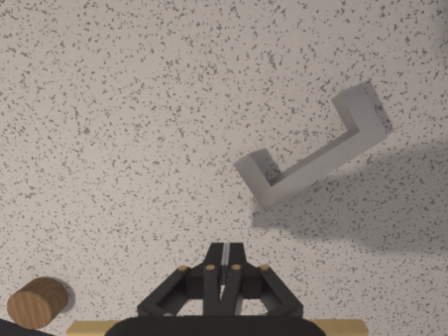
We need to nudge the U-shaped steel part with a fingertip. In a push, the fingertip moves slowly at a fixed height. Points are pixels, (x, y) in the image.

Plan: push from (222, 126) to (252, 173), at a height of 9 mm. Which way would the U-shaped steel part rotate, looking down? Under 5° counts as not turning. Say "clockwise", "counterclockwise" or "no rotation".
counterclockwise
